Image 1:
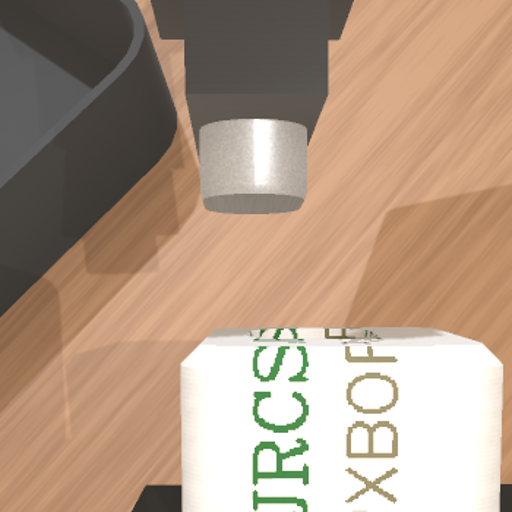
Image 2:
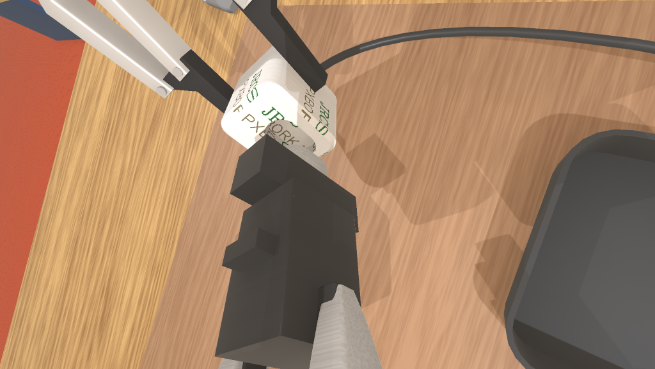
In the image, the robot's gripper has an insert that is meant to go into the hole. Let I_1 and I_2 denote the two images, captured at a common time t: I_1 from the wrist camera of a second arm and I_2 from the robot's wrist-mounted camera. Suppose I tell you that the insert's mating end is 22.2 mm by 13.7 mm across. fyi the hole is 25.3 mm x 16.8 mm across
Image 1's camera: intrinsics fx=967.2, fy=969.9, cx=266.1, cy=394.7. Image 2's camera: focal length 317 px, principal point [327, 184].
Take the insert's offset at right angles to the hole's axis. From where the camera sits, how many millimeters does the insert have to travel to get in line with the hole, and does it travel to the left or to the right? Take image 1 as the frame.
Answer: 7.6 mm, to the right

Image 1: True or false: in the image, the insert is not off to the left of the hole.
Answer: False

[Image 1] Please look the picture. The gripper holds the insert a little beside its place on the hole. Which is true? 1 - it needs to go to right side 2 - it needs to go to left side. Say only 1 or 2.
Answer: 1

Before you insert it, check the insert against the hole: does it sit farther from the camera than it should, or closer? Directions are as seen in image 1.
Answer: Farther

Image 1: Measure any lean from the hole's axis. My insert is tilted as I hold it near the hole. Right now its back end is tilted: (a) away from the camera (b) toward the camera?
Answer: a

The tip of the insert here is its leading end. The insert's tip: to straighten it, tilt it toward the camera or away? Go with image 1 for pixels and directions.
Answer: Away, by 3°.
